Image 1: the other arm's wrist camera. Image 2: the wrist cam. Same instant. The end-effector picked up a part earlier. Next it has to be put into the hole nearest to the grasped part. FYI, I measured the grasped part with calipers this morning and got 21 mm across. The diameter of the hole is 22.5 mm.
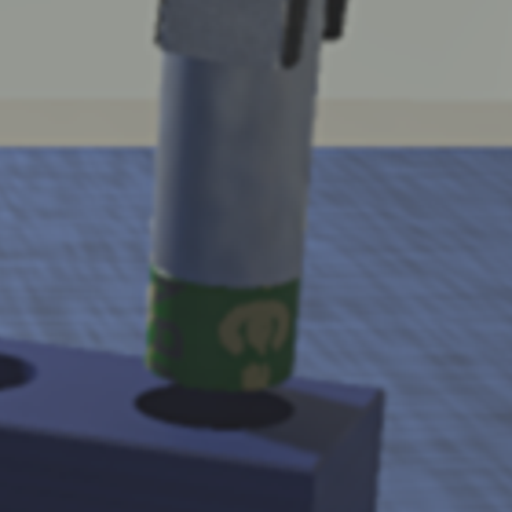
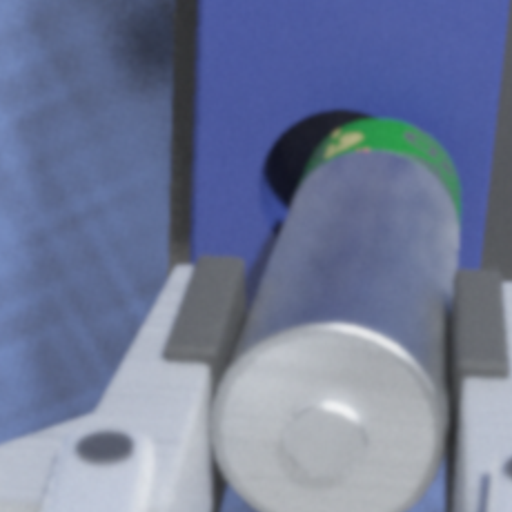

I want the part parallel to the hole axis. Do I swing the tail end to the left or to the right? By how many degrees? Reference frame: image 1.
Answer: 1° left
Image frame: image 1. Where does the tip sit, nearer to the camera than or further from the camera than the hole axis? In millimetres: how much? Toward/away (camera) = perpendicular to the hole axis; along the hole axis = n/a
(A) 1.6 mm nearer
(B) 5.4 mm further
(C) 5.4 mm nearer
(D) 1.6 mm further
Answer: B
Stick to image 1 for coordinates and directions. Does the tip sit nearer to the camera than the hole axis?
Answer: No
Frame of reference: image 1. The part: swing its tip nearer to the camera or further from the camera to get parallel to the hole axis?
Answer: Nearer
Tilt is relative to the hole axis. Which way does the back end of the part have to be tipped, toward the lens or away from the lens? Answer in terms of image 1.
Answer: Away from the lens
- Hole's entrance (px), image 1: x=214, y=405
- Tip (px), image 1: x=219, y=368
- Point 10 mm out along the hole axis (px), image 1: x=218, y=335
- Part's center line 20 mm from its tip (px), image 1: x=229, y=229
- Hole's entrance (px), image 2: x=342, y=191
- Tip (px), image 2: x=381, y=195
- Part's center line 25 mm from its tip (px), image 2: x=366, y=261
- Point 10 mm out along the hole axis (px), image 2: x=337, y=213
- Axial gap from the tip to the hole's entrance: 3.8 mm
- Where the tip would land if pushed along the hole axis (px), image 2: x=382, y=187
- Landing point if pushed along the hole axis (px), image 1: x=218, y=394
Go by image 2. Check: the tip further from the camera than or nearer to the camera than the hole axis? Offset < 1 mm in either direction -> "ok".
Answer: Nearer
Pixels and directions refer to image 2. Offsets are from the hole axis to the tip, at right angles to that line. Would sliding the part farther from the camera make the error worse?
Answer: No
